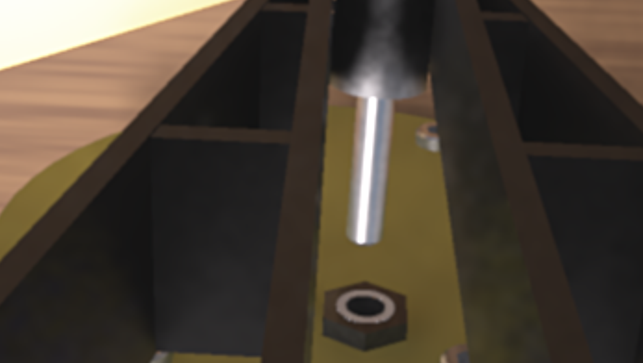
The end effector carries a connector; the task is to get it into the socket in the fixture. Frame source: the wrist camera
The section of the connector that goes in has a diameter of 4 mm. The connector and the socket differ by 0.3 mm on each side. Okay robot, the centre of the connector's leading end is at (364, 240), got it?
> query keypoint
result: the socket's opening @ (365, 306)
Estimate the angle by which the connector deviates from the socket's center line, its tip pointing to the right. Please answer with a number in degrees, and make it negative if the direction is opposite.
-1
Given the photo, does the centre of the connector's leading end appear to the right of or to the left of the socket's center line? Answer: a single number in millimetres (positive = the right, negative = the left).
-1
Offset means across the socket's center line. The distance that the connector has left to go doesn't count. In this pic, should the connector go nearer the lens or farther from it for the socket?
Farther
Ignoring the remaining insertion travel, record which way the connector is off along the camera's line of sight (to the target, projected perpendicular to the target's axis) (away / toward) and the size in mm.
Toward, 2 mm
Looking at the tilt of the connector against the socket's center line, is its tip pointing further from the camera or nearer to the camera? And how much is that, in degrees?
Nearer, 5°
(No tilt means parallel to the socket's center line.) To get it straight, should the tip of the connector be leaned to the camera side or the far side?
Lean it 5° to the far side.
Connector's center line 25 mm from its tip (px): (383, 18)
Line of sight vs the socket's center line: 57°
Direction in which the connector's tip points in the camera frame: [-0.05, 0.94, 0.32]
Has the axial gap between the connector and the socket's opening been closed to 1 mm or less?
No
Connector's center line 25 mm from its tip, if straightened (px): (377, 23)
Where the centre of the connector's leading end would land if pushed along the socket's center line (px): (359, 316)
